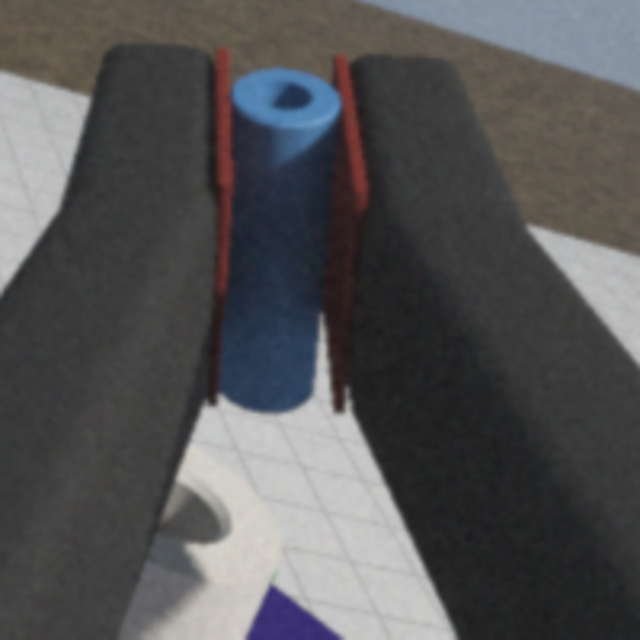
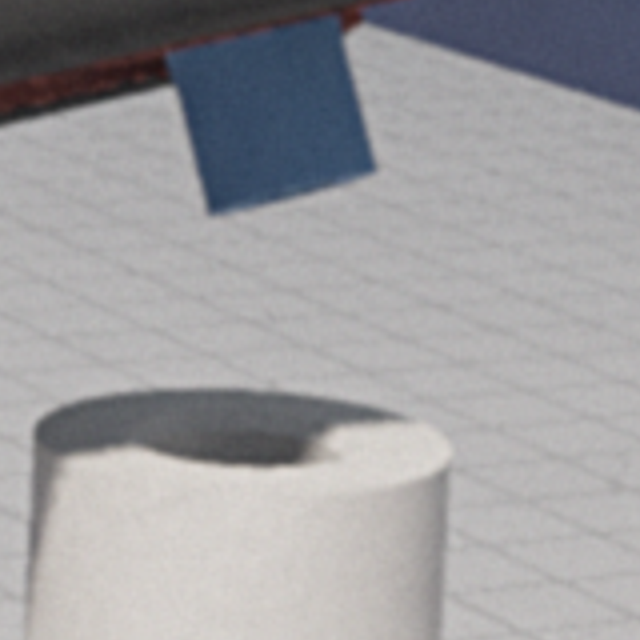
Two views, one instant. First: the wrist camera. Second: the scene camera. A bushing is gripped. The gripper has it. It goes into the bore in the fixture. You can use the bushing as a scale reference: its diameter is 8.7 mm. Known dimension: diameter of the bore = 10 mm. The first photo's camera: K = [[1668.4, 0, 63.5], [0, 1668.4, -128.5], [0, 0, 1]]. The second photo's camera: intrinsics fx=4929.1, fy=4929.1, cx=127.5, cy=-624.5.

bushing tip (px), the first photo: (264, 379)
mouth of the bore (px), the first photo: (170, 499)
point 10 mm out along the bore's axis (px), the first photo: (213, 399)
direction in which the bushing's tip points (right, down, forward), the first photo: [-0.01, 0.92, 0.39]
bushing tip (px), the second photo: (293, 194)
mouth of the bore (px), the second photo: (242, 438)
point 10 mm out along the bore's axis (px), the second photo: (251, 238)
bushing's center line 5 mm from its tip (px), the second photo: (267, 94)
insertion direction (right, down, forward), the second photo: [-0.04, 1.00, 0.04]
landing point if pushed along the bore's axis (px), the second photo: (281, 456)
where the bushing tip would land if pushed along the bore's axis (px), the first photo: (207, 506)
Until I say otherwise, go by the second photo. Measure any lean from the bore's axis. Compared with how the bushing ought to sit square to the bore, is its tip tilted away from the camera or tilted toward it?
Toward it
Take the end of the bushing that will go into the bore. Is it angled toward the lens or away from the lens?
Toward the lens
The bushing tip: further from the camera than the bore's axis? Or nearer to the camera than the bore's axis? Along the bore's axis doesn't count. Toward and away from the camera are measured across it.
nearer
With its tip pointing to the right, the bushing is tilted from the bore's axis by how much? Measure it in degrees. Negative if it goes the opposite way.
+17
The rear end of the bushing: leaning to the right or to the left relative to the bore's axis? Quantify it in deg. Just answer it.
17° left
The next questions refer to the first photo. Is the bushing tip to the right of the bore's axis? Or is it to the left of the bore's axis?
right
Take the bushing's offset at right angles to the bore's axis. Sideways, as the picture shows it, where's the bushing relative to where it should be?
Too far right
